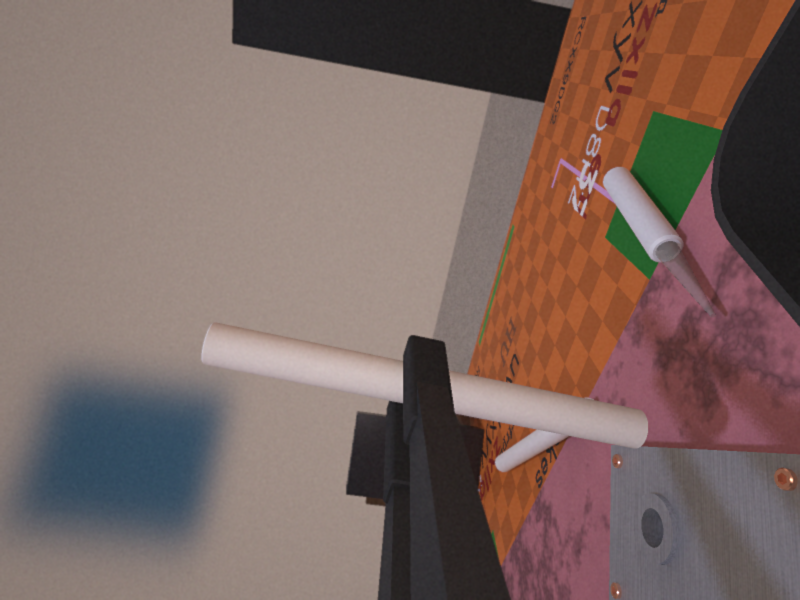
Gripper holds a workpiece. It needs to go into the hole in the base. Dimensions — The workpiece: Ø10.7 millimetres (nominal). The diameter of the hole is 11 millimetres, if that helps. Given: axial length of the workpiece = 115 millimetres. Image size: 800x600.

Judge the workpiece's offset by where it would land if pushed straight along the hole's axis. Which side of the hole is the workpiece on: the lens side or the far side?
the lens side
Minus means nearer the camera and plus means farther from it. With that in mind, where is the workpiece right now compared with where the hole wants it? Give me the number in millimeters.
-19.7 mm
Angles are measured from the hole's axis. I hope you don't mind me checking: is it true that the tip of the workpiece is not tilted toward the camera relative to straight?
Yes
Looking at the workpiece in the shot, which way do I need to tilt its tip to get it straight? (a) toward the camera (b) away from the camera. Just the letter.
a
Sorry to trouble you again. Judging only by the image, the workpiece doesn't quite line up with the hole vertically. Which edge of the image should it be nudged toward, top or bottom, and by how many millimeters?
Bottom, 26.5 mm
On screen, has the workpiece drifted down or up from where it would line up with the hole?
Up
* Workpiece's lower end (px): x=635, y=428
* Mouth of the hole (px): x=652, y=527
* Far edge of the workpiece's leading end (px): x=624, y=428
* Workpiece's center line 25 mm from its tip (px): x=550, y=411
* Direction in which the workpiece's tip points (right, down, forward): [0.97, 0.21, 0.12]
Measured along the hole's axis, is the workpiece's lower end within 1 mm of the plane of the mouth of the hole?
No
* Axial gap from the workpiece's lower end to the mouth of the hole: 16.8 mm
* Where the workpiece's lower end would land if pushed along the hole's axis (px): x=693, y=436
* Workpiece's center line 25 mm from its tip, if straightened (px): x=548, y=416
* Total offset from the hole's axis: 33.0 mm
